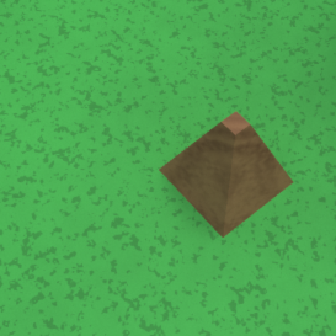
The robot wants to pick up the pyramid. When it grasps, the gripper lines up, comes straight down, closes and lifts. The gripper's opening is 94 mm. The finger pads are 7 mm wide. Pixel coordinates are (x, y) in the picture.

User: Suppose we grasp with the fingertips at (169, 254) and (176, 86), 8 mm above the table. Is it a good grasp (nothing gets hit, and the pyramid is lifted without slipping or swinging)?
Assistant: No
